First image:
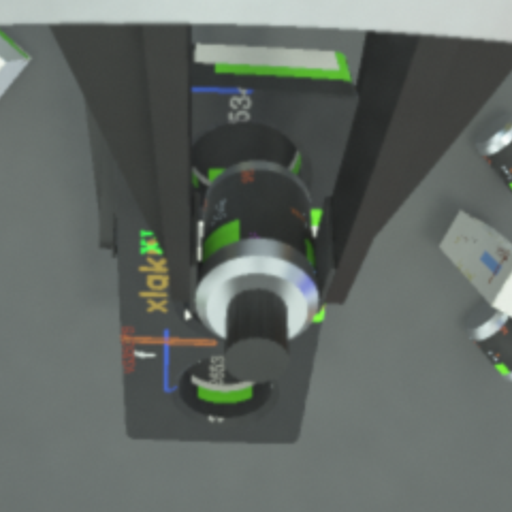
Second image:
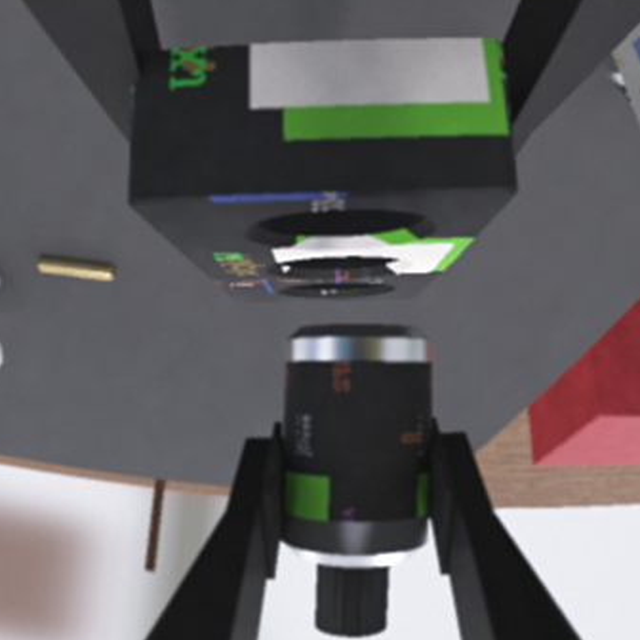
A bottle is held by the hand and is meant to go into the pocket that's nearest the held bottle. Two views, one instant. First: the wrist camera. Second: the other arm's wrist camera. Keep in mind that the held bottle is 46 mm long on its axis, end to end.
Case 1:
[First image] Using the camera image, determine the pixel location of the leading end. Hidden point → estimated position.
[257, 199]
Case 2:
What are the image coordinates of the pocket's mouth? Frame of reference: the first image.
[243, 178]
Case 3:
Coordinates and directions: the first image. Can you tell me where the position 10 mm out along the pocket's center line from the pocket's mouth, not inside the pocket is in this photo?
[244, 203]
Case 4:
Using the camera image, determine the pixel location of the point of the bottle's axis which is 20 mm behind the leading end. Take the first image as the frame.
[257, 261]
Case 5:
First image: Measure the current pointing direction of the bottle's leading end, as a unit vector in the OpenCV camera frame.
[0.05, -0.65, 0.76]
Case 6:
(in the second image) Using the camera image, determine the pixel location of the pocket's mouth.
[341, 232]
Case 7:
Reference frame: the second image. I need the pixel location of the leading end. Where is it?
[359, 328]
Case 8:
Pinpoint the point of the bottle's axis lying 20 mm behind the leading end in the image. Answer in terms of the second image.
[356, 462]
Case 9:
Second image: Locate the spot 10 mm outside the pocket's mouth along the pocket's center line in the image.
[343, 294]
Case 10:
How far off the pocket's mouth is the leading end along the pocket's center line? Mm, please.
16 mm
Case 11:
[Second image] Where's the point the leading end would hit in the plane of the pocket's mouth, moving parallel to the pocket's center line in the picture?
[355, 224]
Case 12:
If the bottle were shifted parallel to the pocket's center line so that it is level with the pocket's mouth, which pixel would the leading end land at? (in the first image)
[254, 158]
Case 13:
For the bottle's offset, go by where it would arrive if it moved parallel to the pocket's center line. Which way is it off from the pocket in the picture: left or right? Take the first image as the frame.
Right
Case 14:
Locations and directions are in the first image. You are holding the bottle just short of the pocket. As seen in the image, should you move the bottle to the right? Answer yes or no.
No
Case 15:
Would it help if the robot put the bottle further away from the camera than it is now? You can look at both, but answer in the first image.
Yes
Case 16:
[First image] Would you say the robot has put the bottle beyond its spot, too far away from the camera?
No
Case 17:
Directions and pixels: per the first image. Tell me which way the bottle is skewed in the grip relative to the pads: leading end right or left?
right
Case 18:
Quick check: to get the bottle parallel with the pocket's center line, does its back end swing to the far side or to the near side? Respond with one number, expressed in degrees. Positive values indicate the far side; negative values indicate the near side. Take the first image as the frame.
0
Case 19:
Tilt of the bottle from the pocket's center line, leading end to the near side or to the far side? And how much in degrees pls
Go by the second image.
0°
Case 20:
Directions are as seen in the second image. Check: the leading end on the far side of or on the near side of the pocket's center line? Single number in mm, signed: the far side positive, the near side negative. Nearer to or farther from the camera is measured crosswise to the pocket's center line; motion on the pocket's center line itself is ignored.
-5
